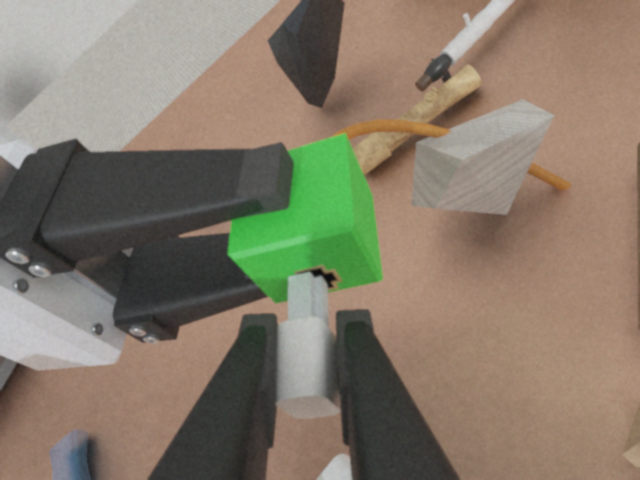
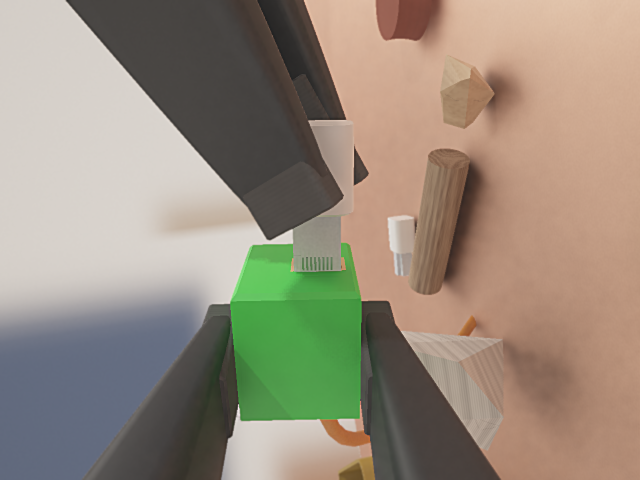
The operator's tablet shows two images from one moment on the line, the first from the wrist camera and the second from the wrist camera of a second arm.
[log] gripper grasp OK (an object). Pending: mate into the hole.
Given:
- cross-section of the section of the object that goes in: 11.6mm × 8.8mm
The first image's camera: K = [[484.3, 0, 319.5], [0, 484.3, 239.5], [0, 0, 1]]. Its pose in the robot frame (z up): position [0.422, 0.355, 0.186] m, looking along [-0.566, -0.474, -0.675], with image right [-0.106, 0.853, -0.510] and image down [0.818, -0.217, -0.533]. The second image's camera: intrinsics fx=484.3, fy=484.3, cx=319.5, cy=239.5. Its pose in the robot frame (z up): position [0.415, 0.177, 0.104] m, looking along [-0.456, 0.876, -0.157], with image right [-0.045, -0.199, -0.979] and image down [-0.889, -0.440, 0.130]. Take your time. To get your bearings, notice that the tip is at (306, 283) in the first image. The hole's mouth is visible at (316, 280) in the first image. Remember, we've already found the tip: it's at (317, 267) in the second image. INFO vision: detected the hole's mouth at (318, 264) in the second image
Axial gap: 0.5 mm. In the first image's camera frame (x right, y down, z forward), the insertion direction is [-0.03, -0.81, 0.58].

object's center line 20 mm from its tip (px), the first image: (307, 348)
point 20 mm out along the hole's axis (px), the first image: (319, 344)
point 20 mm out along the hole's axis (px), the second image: (316, 188)
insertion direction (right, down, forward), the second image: [0.02, 0.94, 0.33]
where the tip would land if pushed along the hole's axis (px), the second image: (317, 268)
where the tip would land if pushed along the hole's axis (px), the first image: (306, 282)
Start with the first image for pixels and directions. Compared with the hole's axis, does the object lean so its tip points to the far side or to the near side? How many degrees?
0 deg
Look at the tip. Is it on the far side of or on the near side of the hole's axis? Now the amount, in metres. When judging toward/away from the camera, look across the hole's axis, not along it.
0.0009 m to the far side
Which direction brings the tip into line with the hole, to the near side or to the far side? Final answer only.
near side
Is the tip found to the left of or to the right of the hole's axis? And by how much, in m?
0.0030 m left
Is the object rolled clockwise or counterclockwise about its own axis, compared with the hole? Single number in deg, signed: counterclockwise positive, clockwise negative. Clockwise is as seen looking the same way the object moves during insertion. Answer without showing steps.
-1
